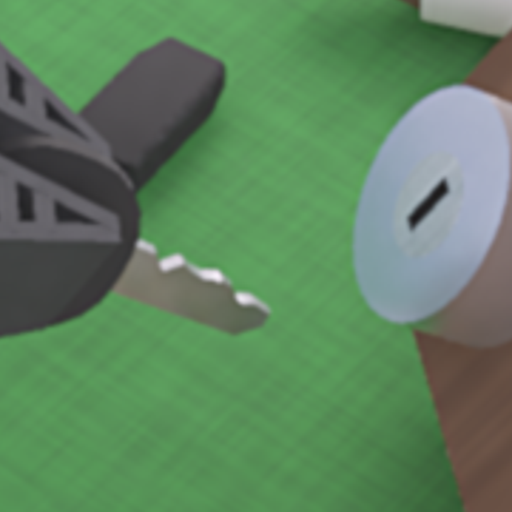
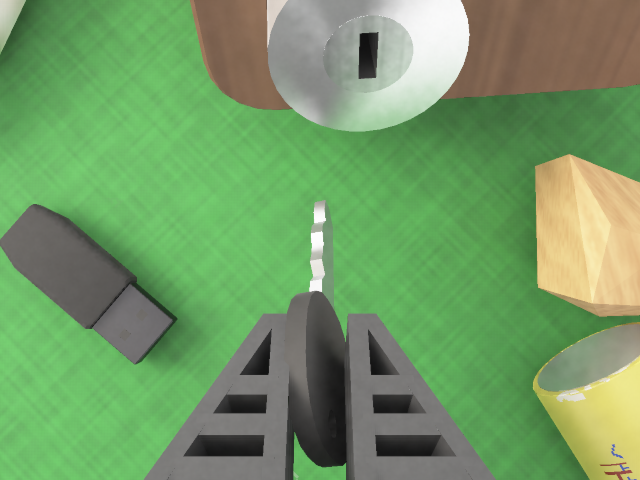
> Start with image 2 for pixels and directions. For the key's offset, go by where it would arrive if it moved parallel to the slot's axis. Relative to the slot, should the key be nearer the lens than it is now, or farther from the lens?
Nearer

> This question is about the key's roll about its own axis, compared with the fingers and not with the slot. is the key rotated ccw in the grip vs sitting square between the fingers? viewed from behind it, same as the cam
yes

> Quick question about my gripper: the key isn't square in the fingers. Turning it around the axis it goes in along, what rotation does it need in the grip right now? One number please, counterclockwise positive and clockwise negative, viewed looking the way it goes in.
-18°

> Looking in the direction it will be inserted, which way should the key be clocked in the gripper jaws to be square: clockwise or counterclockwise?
Clockwise

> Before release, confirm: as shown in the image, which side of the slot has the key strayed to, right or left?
Left

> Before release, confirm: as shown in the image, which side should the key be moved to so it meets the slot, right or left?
Right

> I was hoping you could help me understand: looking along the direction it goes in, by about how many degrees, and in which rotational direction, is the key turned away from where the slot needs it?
16° counterclockwise

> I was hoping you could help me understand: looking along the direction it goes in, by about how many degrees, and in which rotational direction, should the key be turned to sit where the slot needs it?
16° clockwise

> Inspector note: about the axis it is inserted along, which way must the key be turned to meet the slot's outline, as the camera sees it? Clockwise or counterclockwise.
clockwise

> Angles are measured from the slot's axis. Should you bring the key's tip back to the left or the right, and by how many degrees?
The left, 4°

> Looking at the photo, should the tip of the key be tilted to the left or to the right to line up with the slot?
To the left.

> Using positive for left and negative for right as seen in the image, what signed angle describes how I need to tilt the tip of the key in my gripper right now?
4°
